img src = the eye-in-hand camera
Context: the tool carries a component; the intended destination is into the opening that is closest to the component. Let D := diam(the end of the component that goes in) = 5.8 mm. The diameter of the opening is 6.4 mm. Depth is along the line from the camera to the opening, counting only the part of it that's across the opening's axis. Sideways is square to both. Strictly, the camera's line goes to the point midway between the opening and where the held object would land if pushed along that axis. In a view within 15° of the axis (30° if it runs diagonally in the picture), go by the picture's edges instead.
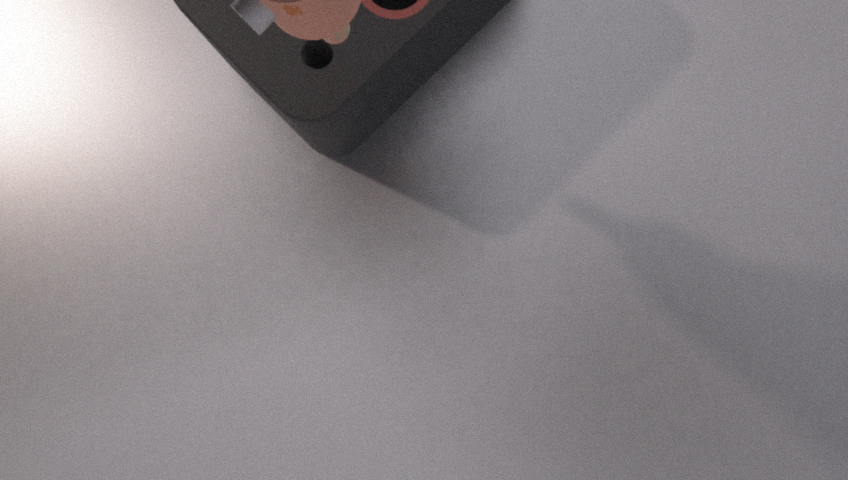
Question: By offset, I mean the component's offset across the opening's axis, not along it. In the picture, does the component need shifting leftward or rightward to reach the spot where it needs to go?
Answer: It needs shifting leftward.
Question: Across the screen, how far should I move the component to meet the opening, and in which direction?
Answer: 4.9 mm to the left
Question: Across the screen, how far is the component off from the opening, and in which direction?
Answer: 4.9 mm to the right
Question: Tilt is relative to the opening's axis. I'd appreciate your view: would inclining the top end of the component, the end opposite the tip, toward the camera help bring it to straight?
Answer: No
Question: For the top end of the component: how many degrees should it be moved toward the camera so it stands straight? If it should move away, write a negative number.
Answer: -2.4°
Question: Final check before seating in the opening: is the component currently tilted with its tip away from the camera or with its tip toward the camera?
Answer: It is tilted with its tip 2.4° away from the camera.
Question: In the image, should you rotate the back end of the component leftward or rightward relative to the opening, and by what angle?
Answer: Rightward, 5.2°
